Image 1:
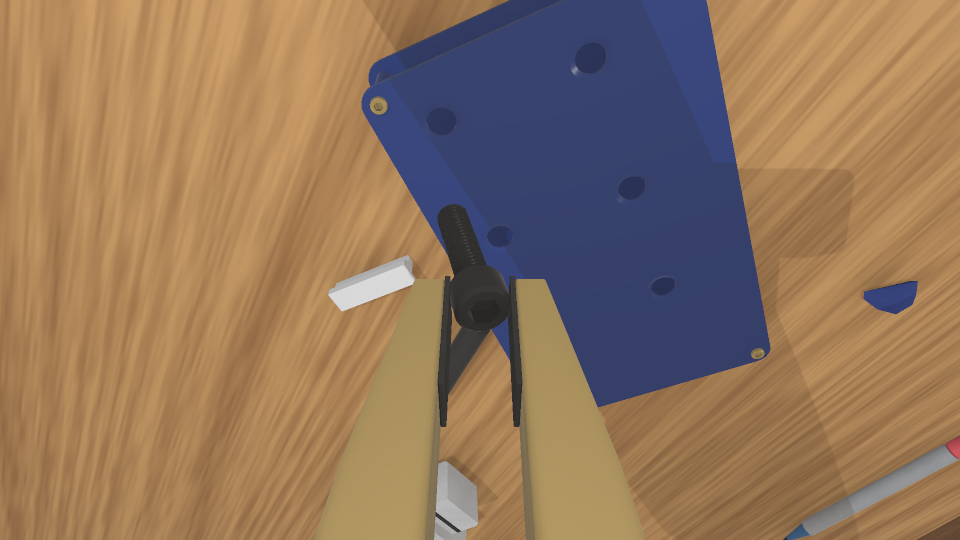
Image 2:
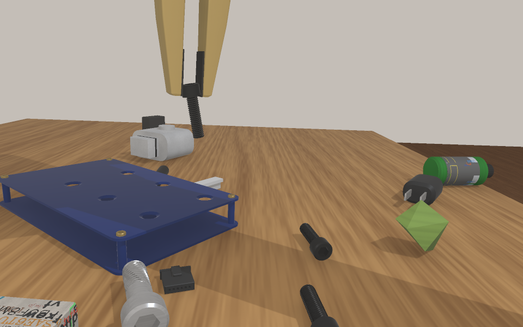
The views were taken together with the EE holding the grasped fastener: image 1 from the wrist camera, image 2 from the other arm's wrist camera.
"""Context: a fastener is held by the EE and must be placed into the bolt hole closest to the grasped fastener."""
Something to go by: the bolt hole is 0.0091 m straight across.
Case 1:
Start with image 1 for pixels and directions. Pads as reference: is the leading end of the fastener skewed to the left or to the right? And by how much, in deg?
left, 13 deg
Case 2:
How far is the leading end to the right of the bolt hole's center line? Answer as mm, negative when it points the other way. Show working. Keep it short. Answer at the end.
Leading end at (452, 216), bolt hole at (441, 123)
Gap along the axis ≈ 43.4 mm
Pushed straight in, it lands at (451, 137)
Its miss has a component of 10.5 px to the right
Scale that way ≈ 3.29 px/mm
Offset = 10.5 / 3.29 = 3.2 mm
So: 3.2
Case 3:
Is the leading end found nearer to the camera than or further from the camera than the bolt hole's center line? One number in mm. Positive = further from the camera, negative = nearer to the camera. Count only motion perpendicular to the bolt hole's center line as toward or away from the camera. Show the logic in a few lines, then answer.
Image 1: leading end at (452, 216), bolt hole at (441, 123)
Image 2: leading end at (198, 136), bolt hole at (204, 197)
Let g be the gap along the axis, d the offset away from image 1's camera, and s the offset to the right in image 1
s ≈ 3.2 mm
In image 1 it looks 22.8 mm out along the axis: 0.43 g + 0.9 d - 0.02 s = 22.8
In image 2 it looks 42.2 mm out along the axis: 0.95 g + 0.31 d - 0.1 s = 42.2
Solving: g = 43.2 mm, d = 4.8 mm
So: 4.8
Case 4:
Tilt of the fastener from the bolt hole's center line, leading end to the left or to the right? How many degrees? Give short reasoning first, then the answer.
Leading end at (452, 216)
30 mm back along its center line: (477, 291)
If it were straight, that would be at (452, 295)
The difference has a component of 25.0 px to the right
At about 4.66 px/mm, that's 25.0 / 4.66 = 5.4 mm
Its rear end leans asin(5.4 / 30) = 10° that way, so its leading end points to the left
So: left, 10 deg
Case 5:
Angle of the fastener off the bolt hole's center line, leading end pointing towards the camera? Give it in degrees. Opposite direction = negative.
-1
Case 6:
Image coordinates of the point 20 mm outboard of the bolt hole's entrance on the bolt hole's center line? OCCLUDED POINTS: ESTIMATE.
(440, 155)
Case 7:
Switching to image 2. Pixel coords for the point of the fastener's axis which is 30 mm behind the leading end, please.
(191, 94)
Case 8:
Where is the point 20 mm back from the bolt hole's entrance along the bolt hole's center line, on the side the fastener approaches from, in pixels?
(205, 170)
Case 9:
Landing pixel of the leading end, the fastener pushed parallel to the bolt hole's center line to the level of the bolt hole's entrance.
(198, 196)
